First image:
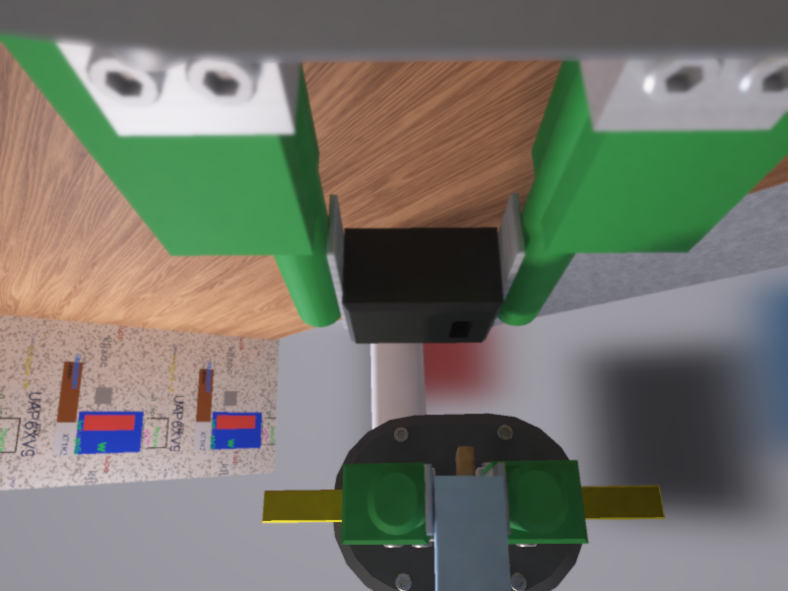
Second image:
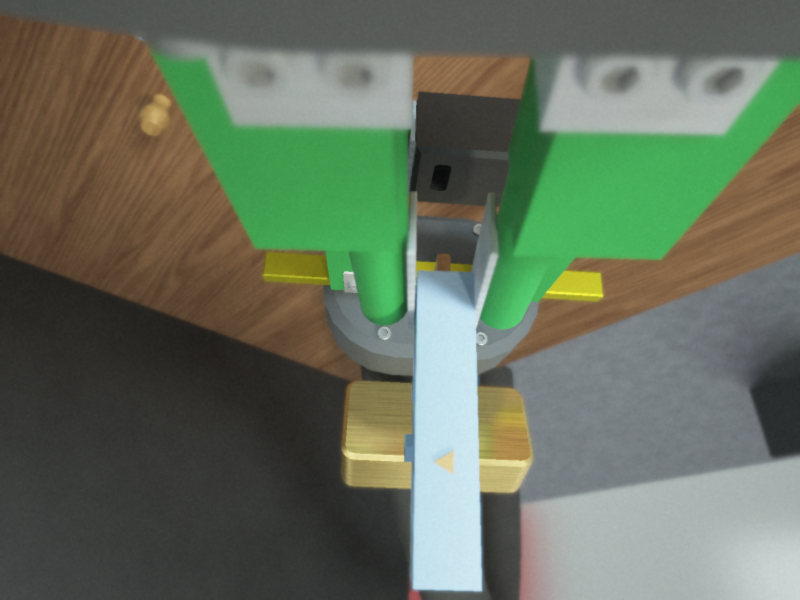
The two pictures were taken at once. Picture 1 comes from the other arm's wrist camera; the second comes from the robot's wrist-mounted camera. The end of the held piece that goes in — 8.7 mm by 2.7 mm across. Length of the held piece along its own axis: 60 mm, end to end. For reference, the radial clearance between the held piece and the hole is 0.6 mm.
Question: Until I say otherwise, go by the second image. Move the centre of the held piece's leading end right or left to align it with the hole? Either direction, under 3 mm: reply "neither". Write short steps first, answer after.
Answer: Tip at (442, 262), hole at (440, 178)
Gap along the axis ≈ 22.2 mm
Pushed straight in, it lands at (442, 173)
Its miss has a component of 2.3 px right
Scale that way ≈ 4.45 px/mm
Offset = 2.3 / 4.45 = 0.5 mm
Answer: neither
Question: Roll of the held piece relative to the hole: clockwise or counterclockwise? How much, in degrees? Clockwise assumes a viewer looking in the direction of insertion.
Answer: Counterclockwise, 3°
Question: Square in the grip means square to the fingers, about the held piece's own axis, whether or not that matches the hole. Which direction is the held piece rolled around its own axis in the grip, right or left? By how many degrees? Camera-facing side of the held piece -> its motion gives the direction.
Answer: Right, 2°
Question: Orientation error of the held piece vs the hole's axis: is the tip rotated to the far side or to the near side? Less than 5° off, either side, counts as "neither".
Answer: neither
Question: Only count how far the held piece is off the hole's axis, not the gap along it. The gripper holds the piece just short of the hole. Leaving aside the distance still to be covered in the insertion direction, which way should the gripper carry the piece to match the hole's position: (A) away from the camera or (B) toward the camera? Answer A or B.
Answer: A
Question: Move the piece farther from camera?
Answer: Yes
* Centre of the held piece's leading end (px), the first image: (464, 450)
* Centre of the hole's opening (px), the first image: (460, 329)
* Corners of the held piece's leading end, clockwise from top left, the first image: (458, 446), (473, 446), (469, 454), (455, 454)
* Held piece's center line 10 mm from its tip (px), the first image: (466, 510)
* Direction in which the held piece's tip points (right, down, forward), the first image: [0.01, -0.90, 0.43]
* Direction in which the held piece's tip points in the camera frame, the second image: [0.02, -0.94, 0.33]
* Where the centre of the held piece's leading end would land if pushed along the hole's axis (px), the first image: (457, 332)
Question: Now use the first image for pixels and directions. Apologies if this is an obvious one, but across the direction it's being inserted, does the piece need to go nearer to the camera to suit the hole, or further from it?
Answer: nearer
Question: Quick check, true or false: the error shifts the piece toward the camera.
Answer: False
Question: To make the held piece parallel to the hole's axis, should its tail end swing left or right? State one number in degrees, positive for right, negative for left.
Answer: 1
